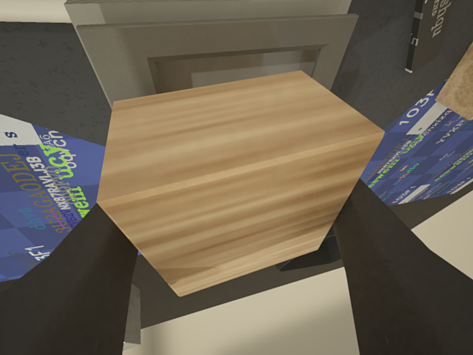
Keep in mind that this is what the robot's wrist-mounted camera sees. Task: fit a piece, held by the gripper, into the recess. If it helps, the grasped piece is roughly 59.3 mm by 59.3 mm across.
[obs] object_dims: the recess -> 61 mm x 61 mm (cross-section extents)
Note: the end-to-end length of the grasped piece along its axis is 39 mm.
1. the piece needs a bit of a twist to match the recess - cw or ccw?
cw
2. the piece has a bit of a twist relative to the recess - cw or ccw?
ccw
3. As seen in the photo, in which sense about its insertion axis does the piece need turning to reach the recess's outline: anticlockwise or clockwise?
clockwise
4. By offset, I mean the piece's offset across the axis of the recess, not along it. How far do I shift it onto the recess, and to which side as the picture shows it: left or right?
12.5 mm to the right
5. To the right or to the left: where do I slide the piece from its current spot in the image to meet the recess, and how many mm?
To the right, 12.5 mm
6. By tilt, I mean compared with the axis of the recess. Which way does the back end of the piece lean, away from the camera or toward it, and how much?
Toward the camera, 3 degrees.
